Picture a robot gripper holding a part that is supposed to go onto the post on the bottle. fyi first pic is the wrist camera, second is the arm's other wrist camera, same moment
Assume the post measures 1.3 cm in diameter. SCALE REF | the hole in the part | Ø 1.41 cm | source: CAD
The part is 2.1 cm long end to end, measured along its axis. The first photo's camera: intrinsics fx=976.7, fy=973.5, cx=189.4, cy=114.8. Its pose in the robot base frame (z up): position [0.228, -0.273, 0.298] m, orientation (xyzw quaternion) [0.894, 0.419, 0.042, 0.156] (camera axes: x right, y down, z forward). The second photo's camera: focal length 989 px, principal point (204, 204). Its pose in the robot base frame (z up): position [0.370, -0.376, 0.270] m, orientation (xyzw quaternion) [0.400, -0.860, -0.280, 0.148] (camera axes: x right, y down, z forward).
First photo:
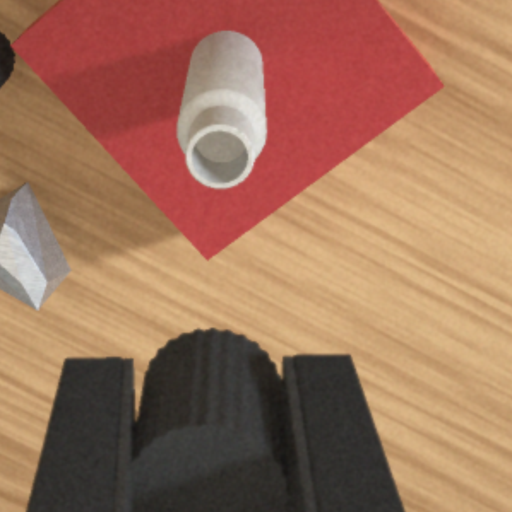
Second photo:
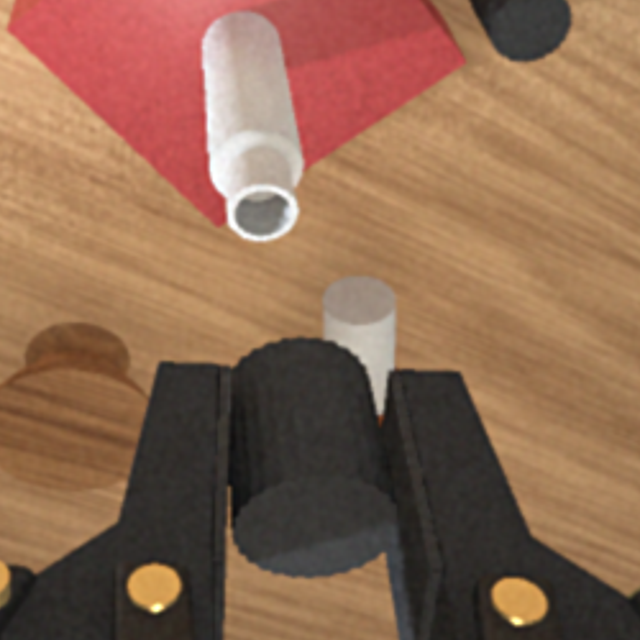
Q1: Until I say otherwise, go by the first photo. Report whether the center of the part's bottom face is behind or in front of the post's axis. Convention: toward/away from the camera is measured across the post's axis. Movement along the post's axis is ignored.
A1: Behind

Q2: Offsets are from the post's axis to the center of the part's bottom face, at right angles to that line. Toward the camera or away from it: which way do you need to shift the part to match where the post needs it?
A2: Toward

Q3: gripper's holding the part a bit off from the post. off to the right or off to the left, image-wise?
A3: to the right
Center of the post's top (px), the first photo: (219, 157)
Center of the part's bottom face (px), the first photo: (212, 388)
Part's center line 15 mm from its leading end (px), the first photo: (208, 459)
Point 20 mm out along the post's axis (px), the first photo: (216, 199)
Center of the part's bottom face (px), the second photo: (296, 389)
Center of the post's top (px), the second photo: (262, 213)
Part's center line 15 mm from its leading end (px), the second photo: (309, 484)
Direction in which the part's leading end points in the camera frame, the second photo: [-0.03, -0.60, 0.80]
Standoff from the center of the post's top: 55.2 mm
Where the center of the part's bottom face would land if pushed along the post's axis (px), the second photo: (263, 153)
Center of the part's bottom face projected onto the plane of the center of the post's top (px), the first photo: (221, 222)

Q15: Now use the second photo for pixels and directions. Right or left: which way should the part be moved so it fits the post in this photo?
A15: left

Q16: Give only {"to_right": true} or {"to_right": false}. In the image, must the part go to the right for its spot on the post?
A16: {"to_right": false}

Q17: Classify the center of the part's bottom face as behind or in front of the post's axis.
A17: In front

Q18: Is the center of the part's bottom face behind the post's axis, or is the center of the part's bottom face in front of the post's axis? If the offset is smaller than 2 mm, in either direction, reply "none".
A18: In front
